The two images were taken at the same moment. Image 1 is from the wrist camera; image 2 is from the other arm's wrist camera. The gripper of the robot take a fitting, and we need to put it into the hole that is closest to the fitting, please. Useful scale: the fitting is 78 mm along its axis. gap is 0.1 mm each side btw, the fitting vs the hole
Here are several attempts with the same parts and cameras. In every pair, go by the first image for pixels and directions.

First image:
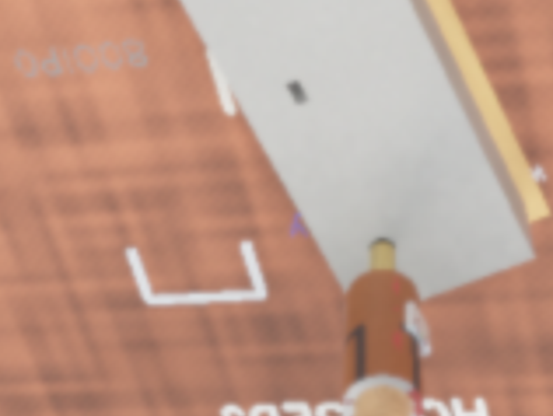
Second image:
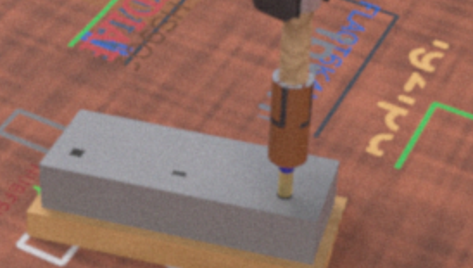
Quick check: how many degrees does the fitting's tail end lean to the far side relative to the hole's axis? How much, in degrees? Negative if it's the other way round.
0
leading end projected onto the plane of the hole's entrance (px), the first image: (382, 249)

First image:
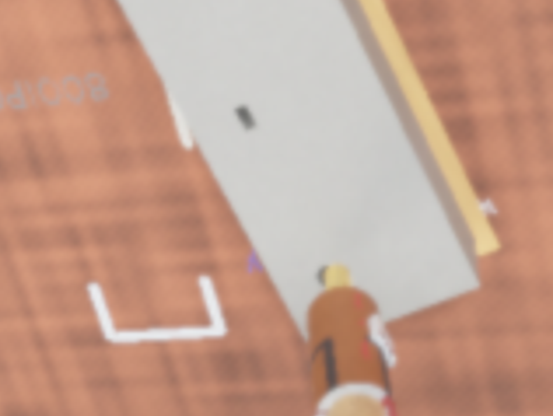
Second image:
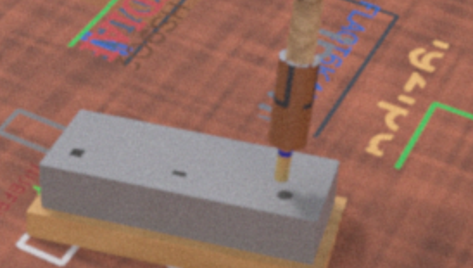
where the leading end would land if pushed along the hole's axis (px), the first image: (338, 263)

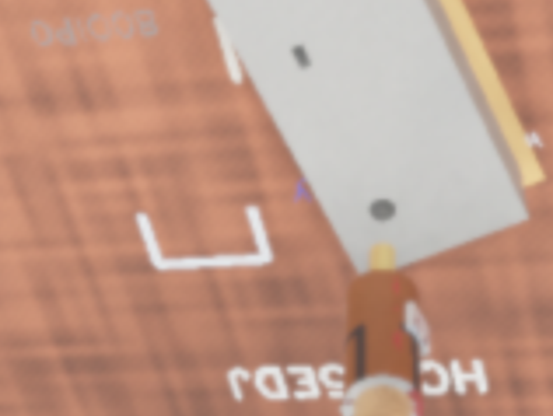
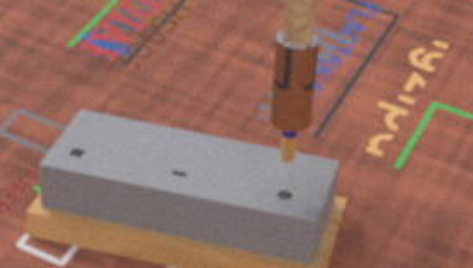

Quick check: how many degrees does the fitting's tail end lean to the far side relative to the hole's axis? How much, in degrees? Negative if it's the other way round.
0
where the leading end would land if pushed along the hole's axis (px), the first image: (382, 210)
